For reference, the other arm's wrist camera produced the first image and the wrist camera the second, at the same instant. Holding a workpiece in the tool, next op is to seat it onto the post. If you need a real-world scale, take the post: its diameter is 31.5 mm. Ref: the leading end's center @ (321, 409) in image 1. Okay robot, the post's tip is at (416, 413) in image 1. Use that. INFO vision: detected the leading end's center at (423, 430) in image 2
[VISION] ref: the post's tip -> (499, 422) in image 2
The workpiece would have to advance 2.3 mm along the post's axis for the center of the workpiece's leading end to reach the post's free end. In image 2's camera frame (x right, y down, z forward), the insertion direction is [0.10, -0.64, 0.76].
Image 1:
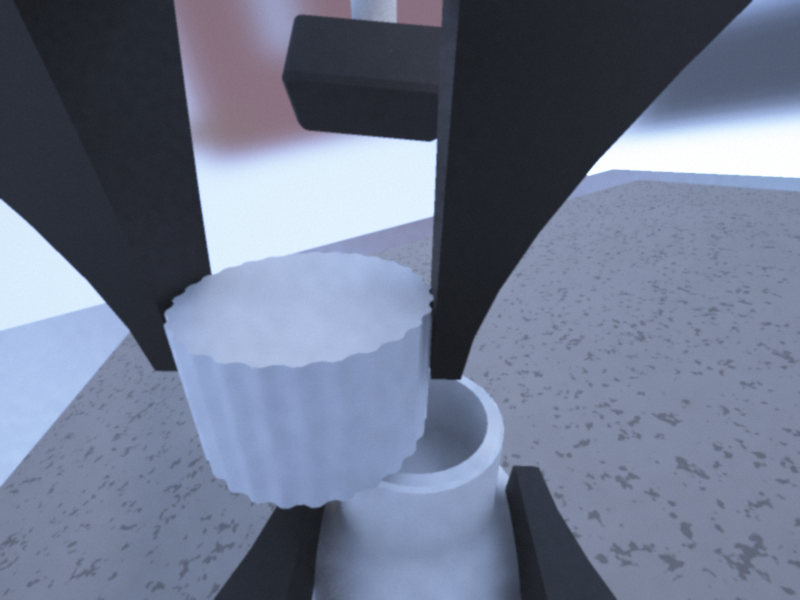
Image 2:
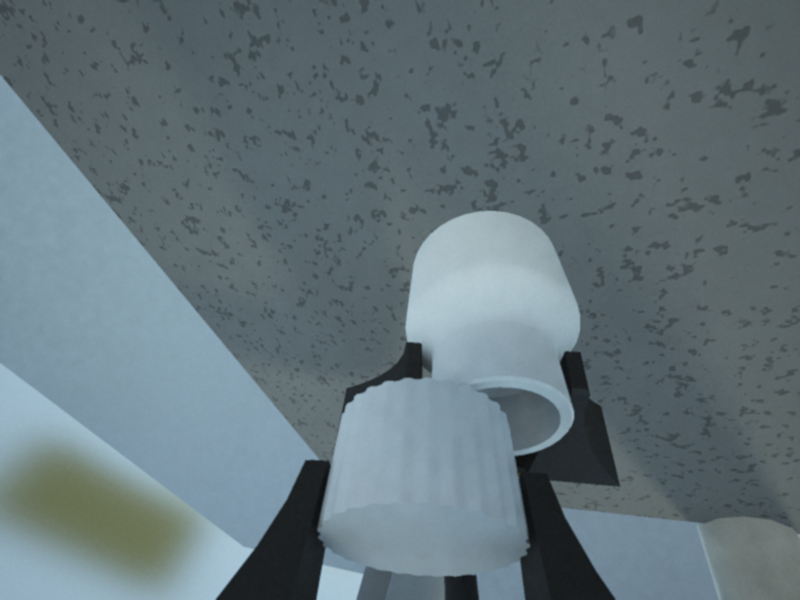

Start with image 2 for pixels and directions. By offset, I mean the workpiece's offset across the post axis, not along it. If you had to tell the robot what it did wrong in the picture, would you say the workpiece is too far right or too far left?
I'd say it's too far left.

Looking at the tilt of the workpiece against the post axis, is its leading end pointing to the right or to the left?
Left

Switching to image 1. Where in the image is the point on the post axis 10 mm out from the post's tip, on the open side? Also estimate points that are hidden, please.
(416, 369)

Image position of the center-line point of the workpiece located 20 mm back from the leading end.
(310, 310)

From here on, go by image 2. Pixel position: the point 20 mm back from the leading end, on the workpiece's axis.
(421, 527)

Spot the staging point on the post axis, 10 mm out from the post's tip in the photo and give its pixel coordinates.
(505, 465)

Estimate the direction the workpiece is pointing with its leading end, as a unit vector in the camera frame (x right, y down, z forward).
[0.07, -0.65, 0.76]

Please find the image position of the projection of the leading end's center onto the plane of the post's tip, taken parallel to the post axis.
(424, 421)

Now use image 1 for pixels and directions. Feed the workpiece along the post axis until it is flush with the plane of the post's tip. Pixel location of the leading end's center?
(322, 419)
